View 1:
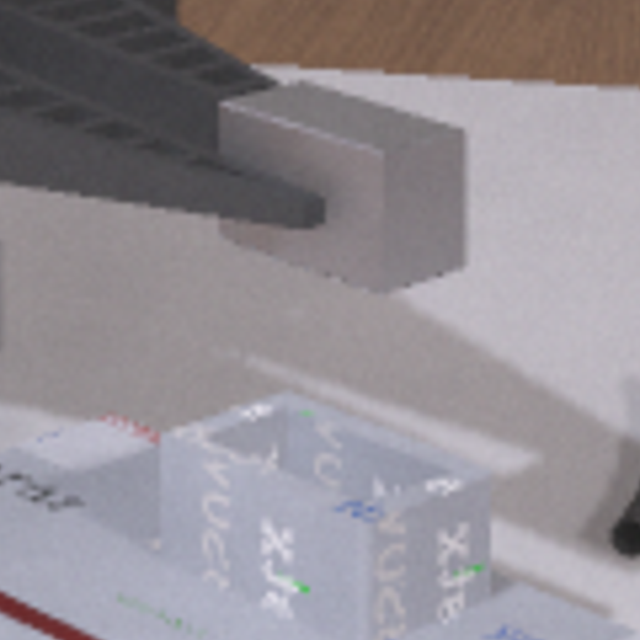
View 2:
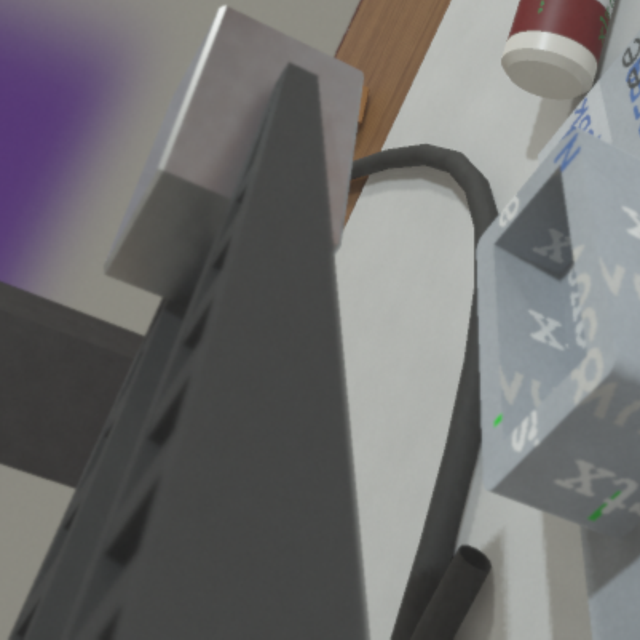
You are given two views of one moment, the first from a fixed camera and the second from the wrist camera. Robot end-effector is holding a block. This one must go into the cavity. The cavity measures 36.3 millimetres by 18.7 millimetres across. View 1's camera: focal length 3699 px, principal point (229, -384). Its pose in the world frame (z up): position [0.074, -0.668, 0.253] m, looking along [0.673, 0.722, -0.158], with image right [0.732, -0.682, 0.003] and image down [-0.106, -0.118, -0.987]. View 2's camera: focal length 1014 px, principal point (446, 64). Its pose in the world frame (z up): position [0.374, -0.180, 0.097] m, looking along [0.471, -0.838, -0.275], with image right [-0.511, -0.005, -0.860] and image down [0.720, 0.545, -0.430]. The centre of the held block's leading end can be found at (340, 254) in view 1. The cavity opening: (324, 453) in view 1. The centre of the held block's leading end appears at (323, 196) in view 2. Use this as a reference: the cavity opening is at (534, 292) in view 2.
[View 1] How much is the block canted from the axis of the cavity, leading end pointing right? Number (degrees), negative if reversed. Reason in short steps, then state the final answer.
Leading end at (340, 254)
20 mm back along its center line: (341, 128)
If it were straight, that would be at (341, 128)
The difference has a component of 0.5 px right
At about 6.58 px/mm, that's 0.5 / 6.58 = 0.1 mm
Its rear end leans asin(0.1 / 20) = 0° that way
=> 0
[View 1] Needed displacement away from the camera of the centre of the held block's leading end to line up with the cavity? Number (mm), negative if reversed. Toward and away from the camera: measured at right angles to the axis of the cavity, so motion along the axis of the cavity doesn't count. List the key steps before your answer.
View 1: leading end at (340, 254), cavity at (324, 453)
View 2: leading end at (323, 196), cavity at (534, 292)
Let g be the gap along the axis, d the offset away from view 1's camera, and s the offset to the right in view 1
s ≈ 2.2 mm
In view 1 it looks 29.7 mm out along the axis: 0.93 g + 0.37 d = 29.7
In view 2 it looks -0.3 mm across the axis (down is positive): 0.99 d + 0.1 s = -0.3
Solving: g = 32.1 mm, d = -0.5 mm
=> 0.5
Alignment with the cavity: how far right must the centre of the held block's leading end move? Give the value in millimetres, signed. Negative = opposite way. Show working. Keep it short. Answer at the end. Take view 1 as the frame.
Leading end at (340, 254), cavity at (324, 453)
Gap along the axis ≈ 32.3 mm
Pushed straight in, it lands at (338, 455)
Its miss has a component of 14.1 px right
Scale that way ≈ 6.48 px/mm
Offset = 14.1 / 6.48 = 2.2 mm
=> -2.2
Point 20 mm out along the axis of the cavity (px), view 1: (325, 330)
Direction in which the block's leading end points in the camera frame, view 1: [-0.01, 0.99, 0.16]
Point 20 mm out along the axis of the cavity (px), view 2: (408, 236)
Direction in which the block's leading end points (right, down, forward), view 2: [0.86, 0.43, 0.27]
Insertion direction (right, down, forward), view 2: [0.86, 0.43, 0.28]
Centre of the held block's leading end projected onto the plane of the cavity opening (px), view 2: (528, 287)
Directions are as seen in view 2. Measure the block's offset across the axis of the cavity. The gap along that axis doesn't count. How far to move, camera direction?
2.2 mm toward the camera.
